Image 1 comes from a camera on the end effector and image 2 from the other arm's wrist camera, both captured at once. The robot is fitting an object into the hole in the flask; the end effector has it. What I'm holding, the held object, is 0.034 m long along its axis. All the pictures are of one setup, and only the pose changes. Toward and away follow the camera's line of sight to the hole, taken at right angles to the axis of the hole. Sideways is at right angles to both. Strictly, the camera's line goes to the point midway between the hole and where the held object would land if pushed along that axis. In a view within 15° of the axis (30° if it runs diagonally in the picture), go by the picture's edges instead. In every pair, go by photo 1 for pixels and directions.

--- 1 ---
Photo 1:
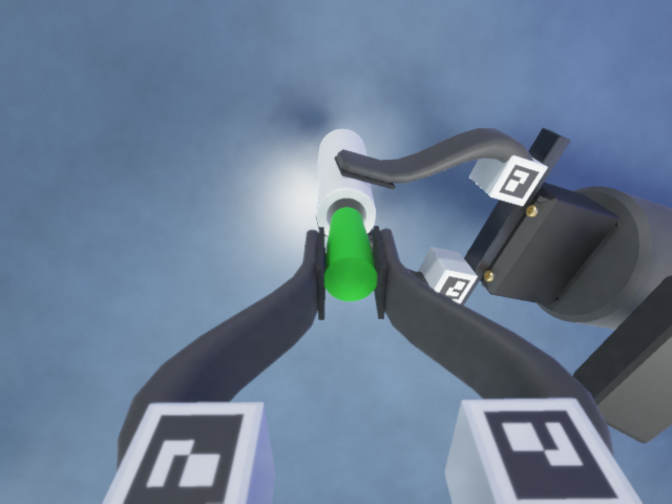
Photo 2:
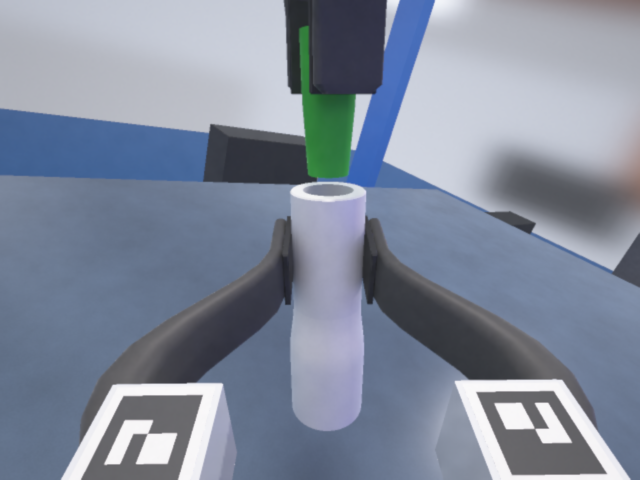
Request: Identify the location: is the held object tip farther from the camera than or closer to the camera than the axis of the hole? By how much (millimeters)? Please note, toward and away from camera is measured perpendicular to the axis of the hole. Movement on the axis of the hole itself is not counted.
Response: 0.0 mm

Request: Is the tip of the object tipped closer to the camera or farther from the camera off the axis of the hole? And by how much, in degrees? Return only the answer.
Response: 0°
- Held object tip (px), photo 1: [346, 222]
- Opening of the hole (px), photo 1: [346, 216]
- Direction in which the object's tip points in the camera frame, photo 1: [-0.01, -0.52, 0.86]

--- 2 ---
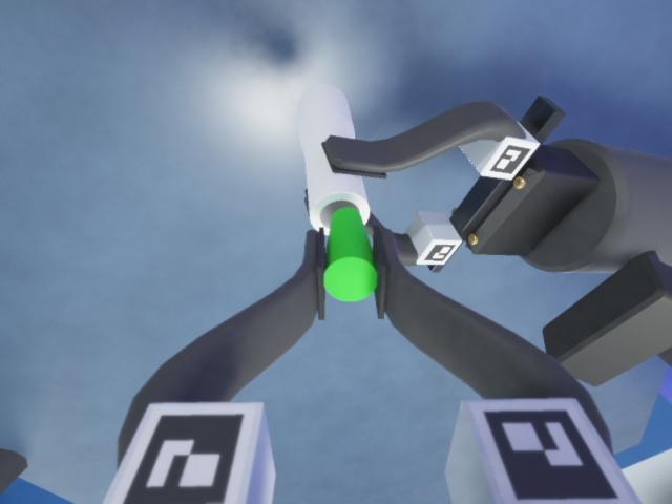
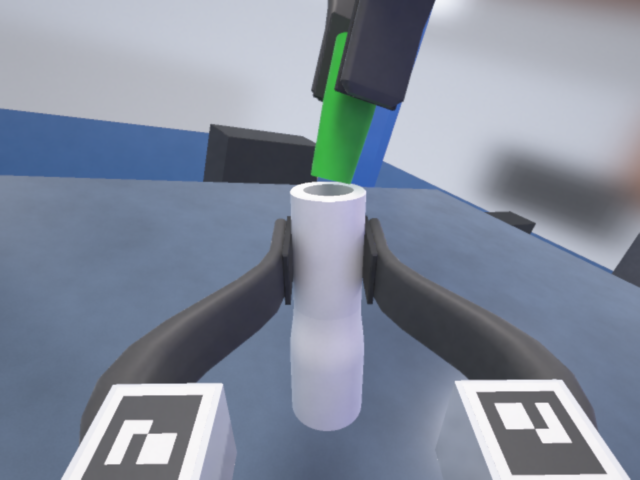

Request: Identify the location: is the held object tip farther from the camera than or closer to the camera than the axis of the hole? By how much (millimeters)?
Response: 0.3 mm farther

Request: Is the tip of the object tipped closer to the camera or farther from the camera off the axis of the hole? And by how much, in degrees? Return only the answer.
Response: 17° farther
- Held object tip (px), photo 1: [346, 222]
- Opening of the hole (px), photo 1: [339, 215]
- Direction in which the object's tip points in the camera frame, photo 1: [-0.01, -0.52, 0.86]

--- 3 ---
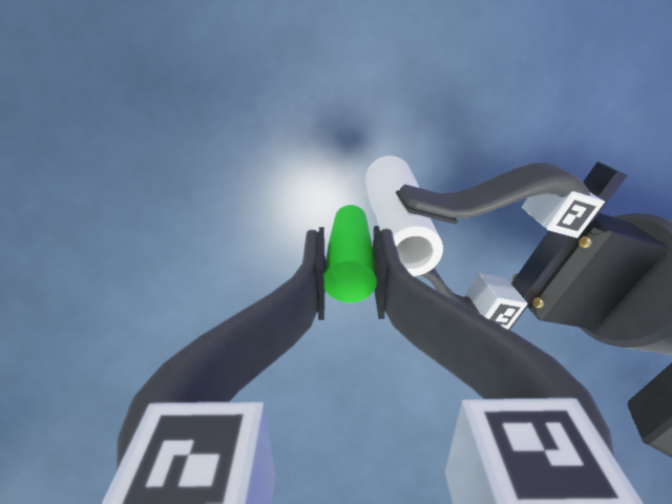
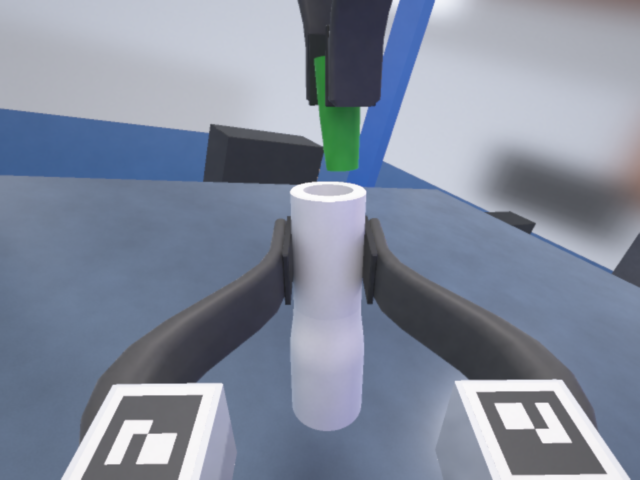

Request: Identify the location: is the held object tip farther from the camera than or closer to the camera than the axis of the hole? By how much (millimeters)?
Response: 19.4 mm closer

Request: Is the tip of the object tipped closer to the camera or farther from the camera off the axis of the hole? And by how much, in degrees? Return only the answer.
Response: 2° closer
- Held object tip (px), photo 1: [350, 219]
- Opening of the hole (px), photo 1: [413, 252]
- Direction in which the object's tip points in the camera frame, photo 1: [0.04, -0.56, 0.83]

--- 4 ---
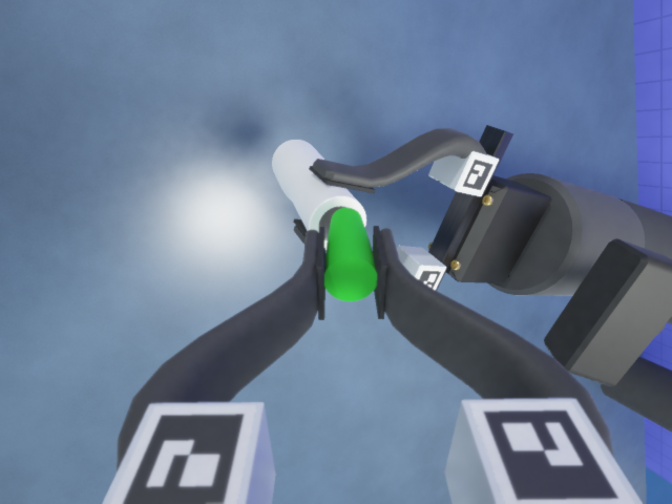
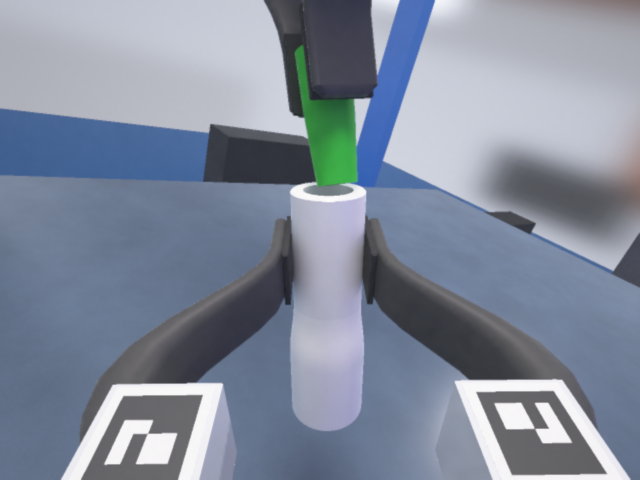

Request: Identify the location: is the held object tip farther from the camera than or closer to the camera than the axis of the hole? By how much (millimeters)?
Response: 0.1 mm closer
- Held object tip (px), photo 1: [346, 222]
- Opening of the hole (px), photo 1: [338, 225]
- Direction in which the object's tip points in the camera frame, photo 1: [-0.01, -0.52, 0.86]
